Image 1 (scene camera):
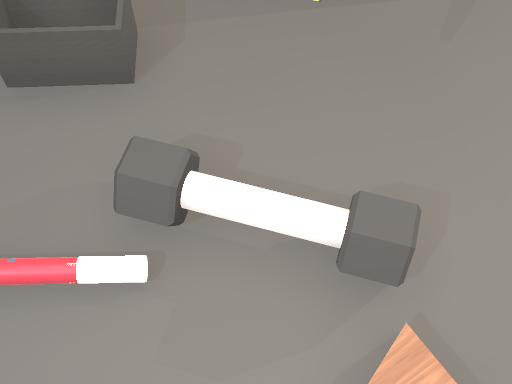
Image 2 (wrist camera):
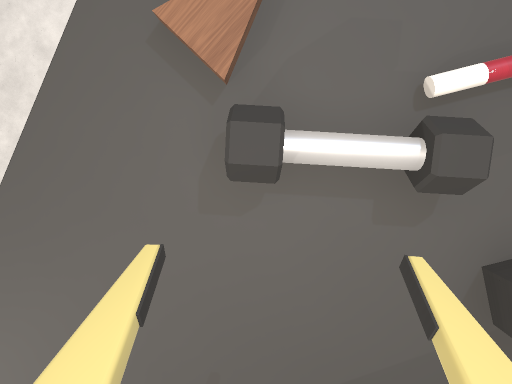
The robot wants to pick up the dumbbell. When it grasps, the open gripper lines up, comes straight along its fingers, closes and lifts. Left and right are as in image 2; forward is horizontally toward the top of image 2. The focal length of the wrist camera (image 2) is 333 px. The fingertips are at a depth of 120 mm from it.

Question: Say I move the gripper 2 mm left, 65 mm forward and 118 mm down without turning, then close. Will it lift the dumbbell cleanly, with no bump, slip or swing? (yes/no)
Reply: no
